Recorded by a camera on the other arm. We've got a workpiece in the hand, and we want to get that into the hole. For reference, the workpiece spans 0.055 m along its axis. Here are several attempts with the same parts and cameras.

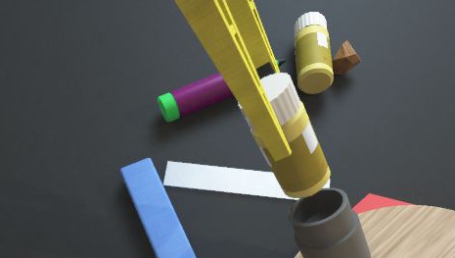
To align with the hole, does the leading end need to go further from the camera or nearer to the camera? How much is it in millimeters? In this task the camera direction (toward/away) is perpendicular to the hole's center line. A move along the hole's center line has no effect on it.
nearer, 7 mm
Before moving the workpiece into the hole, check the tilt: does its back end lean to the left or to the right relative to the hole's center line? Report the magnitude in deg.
left, 2 deg
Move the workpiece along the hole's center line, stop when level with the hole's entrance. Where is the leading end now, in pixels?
(313, 199)

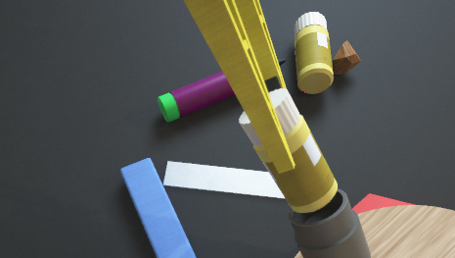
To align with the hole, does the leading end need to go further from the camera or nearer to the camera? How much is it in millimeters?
0 mm
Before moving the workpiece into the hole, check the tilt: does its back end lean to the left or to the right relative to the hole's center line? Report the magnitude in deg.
left, 6 deg
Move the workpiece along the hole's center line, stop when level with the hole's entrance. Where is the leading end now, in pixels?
(318, 205)

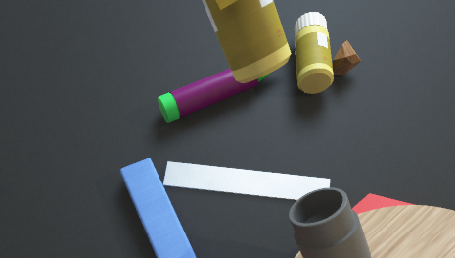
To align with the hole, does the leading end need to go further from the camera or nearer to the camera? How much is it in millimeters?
nearer, 6 mm
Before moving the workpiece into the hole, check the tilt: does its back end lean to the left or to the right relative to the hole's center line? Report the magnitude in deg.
right, 1 deg
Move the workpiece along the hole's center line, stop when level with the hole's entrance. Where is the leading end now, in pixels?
(315, 199)

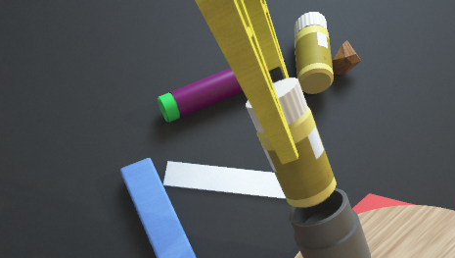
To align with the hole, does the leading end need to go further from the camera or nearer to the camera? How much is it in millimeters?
0 mm
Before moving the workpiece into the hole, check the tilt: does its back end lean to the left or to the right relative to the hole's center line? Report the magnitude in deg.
0 deg
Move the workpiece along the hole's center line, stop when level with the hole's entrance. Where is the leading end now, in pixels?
(316, 205)

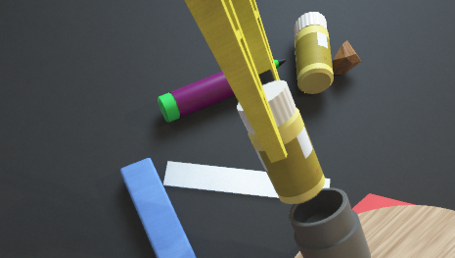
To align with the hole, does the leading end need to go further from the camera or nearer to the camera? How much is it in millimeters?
nearer, 8 mm
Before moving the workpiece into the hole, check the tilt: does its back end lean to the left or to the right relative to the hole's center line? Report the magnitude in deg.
left, 1 deg
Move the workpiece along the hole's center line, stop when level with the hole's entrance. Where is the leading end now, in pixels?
(307, 201)

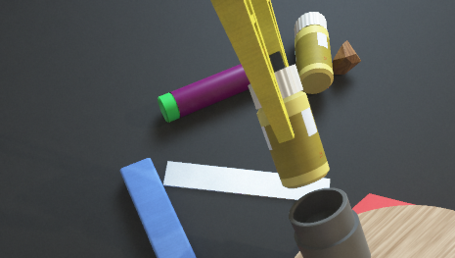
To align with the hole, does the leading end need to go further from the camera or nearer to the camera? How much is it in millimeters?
nearer, 11 mm
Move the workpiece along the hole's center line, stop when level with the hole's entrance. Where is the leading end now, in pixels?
(312, 195)

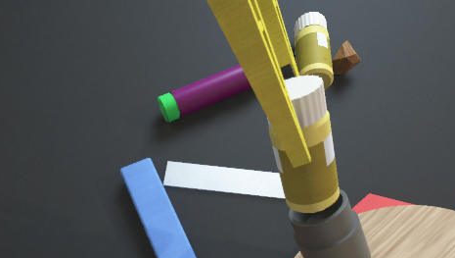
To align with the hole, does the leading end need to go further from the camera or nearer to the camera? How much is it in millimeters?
further, 8 mm
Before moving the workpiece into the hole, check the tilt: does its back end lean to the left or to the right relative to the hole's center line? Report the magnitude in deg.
right, 9 deg
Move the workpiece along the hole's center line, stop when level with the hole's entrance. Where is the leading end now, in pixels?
(318, 214)
